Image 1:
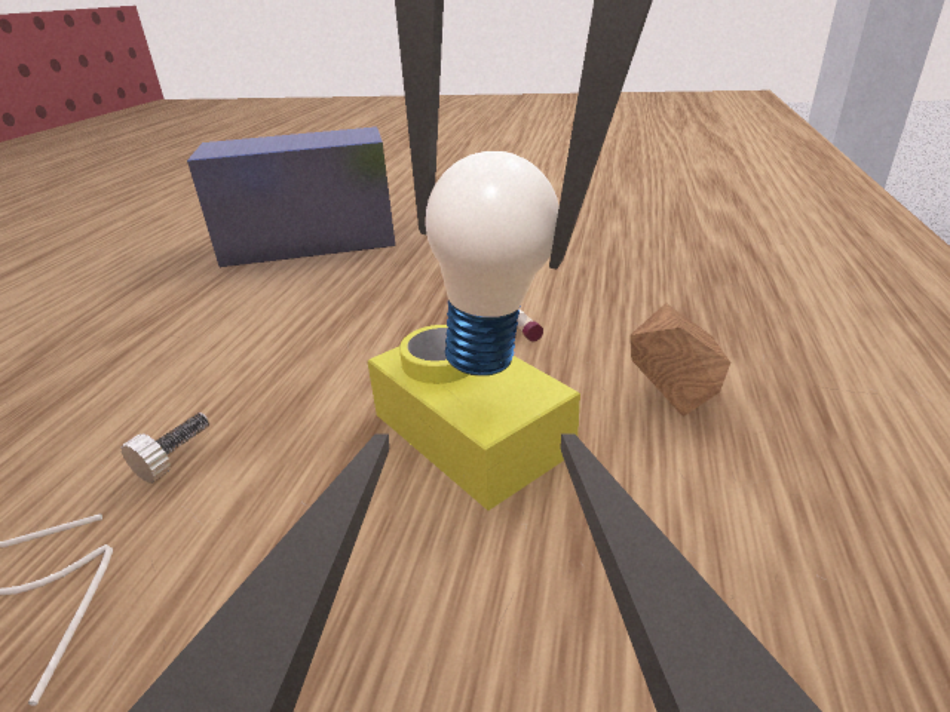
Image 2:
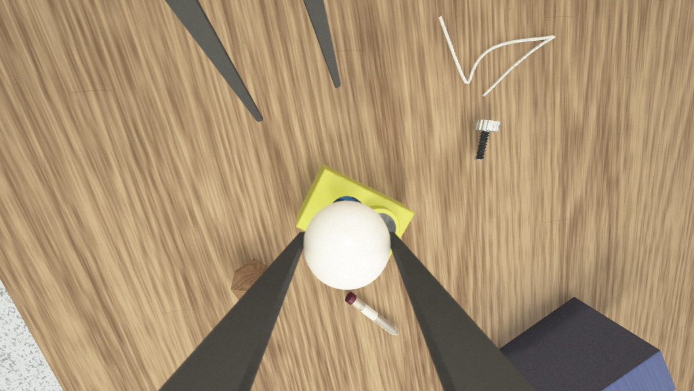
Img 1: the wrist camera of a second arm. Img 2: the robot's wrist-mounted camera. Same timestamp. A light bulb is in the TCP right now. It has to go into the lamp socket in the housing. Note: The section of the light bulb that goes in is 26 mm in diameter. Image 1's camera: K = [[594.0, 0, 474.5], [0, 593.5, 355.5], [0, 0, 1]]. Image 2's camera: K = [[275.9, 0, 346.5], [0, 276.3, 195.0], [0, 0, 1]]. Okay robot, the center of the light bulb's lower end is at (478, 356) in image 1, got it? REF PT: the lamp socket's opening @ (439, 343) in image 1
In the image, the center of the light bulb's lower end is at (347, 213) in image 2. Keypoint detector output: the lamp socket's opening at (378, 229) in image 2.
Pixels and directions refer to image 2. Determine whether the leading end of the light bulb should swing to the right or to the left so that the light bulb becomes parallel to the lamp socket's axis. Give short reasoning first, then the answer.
Leading end at (347, 213)
50 mm back along its center line: (347, 241)
If it were straight, that would be at (361, 242)
The difference has a component of 14.0 px to the left
At about 1.93 px/mm, that's 14.0 / 1.93 = 7.3 mm
Its back end leans asin(7.3 / 50) = 8° that way, so its leading end points to the right
=> Left
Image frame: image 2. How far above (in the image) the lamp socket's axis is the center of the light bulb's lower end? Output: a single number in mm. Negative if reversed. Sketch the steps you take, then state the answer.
Leading end at (347, 213), lamp socket at (378, 229)
Gap along the axis ≈ 8.6 mm
Pushed straight in, it lands at (345, 210)
Its miss has a component of 21.5 px toward the top of the picture
Scale that way ≈ 1.31 px/mm
Offset = 21.5 / 1.31 = 16.4 mm
=> 16.4
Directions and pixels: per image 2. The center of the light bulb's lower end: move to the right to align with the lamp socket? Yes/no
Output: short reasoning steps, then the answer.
Leading end at (347, 213), lamp socket at (378, 229)
Gap along the axis ≈ 8.6 mm
Pushed straight in, it lands at (345, 210)
Its miss has a component of 33.8 px to the left
Scale that way ≈ 1.35 px/mm
Offset = 33.8 / 1.35 = 25.0 mm
=> Yes
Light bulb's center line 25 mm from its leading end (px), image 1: (484, 299)
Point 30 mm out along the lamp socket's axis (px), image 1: (433, 277)
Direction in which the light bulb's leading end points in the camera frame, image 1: [-0.08, 0.80, 0.59]
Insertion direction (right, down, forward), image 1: [0.05, 0.84, 0.53]
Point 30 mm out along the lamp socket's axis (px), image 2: (390, 246)
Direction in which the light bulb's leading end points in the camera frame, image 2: [0.00, -0.22, 0.98]
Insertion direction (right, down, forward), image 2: [-0.15, -0.23, 0.96]
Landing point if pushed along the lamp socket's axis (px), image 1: (479, 375)
